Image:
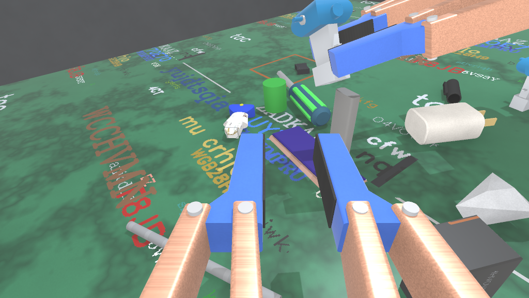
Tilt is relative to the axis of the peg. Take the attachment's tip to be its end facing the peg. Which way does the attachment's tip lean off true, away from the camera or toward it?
Toward
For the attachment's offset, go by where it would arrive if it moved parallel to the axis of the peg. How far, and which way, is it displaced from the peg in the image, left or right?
10.2 mm left
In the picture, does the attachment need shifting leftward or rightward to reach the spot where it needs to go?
It needs shifting rightward.
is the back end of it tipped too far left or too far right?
left
